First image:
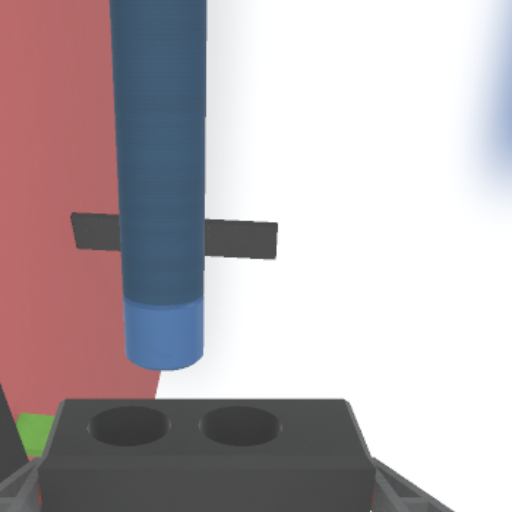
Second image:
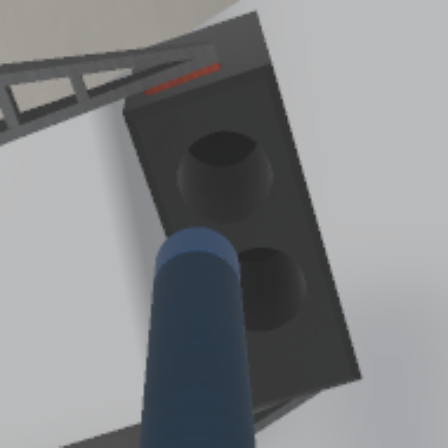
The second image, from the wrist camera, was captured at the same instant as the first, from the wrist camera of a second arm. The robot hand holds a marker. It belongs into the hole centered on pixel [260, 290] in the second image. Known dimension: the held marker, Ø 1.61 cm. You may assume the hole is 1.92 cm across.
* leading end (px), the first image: (164, 356)
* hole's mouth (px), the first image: (240, 425)
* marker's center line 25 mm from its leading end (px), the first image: (162, 235)
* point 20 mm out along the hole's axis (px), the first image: (243, 344)
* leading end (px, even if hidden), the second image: (196, 265)
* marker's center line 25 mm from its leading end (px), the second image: (197, 316)
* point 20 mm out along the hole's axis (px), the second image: (265, 327)
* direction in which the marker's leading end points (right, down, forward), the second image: [0.00, -0.47, 0.88]
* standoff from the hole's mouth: 20.9 mm
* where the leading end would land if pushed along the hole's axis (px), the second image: (196, 230)
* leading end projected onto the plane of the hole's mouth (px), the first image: (166, 444)
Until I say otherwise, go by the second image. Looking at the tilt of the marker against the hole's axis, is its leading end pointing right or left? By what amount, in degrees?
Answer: 0°
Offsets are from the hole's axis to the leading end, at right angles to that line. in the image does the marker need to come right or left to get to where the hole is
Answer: right
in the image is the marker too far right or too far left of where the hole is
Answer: too far left
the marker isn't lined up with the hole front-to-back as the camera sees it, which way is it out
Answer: forward, toward the camera
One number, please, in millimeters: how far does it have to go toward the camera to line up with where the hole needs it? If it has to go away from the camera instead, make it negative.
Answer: -14.3 mm
